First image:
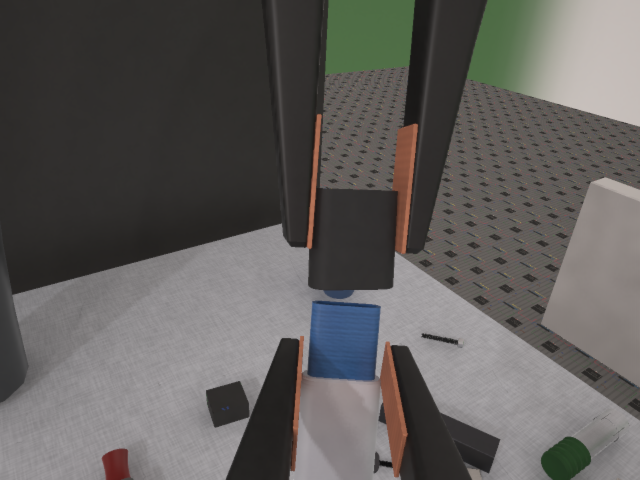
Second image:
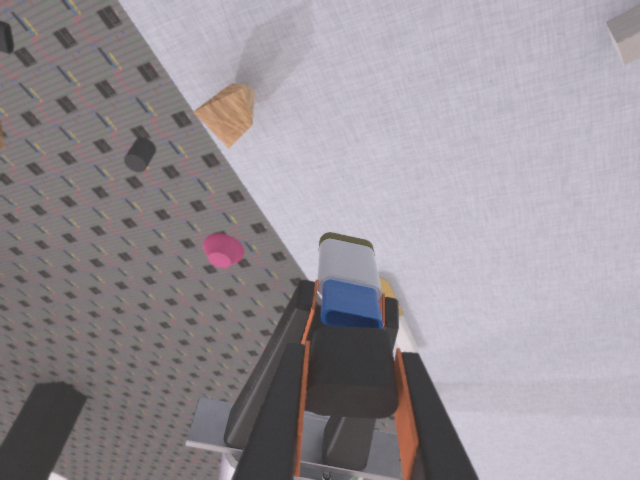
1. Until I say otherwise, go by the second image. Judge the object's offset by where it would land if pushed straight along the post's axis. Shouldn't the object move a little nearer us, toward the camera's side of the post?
Yes

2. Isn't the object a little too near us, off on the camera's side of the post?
No

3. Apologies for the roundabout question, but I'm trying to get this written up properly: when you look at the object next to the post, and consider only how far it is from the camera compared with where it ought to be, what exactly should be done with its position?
Move it closer to the camera

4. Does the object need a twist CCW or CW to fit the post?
It needs a 12° twist CW.

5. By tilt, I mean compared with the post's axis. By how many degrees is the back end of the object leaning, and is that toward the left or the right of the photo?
3°, toward the left.

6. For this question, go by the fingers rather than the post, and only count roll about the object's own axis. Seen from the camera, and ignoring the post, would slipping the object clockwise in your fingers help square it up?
Yes

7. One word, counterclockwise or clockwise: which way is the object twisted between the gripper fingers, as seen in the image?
counterclockwise
